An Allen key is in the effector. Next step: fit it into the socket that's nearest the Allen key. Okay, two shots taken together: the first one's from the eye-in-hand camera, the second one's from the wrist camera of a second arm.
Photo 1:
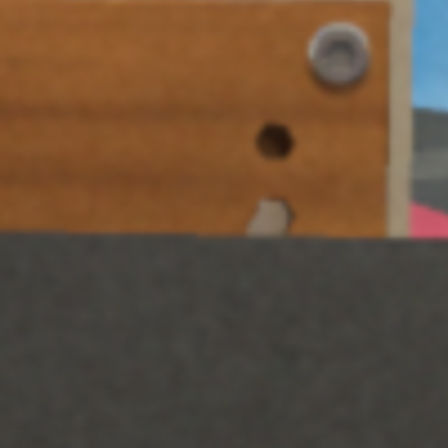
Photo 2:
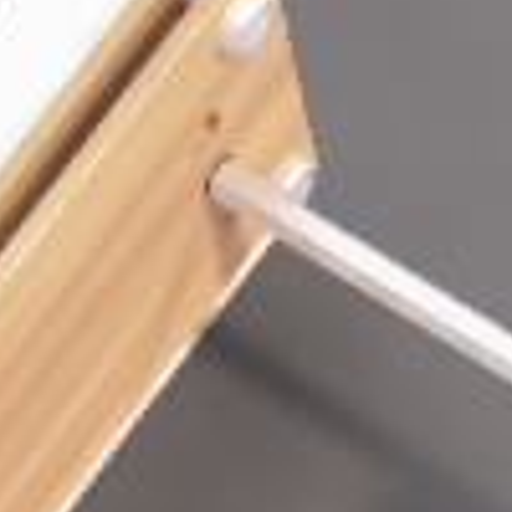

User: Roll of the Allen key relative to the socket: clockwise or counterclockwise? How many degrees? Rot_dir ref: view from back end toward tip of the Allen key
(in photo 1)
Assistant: Hard to tell from this view: somewhere between 20.0° clockwise and 11.0° counterclockwise. A closer look or another angle would help.
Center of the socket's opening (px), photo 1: (274, 216)
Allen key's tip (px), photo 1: (272, 215)
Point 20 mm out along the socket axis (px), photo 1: (265, 249)
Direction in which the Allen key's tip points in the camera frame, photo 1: [0.00, -0.14, 0.99]
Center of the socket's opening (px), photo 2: (218, 174)
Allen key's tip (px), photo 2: (218, 177)
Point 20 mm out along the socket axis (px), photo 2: (394, 287)
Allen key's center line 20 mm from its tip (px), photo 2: (393, 284)
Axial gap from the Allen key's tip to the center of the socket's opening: 0.2 mm
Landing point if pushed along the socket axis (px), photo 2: (216, 175)
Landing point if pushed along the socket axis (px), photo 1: (272, 215)
